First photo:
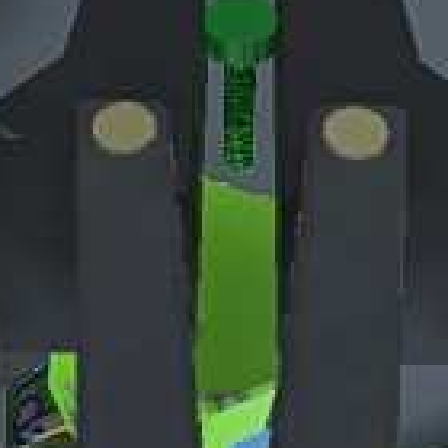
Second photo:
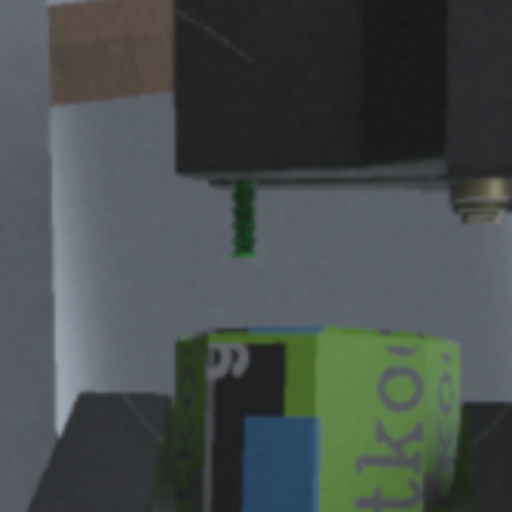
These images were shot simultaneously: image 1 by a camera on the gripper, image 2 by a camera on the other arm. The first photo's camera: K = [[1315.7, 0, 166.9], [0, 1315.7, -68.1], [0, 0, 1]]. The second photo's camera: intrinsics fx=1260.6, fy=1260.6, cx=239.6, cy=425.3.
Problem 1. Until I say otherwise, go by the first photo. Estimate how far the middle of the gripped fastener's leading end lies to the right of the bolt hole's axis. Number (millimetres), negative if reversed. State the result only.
1.5
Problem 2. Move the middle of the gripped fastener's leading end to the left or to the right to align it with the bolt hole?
Left
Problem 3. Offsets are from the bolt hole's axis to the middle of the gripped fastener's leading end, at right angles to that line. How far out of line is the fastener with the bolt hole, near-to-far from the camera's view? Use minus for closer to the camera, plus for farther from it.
+13.7 mm
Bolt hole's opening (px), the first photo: (189, 323)
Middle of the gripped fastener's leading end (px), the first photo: (238, 163)
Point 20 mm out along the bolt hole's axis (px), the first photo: (216, 193)
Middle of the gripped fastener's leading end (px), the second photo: (244, 257)
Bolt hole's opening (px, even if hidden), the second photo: (368, 338)
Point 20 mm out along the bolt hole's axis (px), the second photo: (373, 138)
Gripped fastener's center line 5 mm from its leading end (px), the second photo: (244, 208)
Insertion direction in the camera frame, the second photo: [-0.03, 1.00, -0.02]
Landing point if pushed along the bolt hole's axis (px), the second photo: (242, 340)
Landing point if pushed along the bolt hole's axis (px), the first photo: (227, 217)
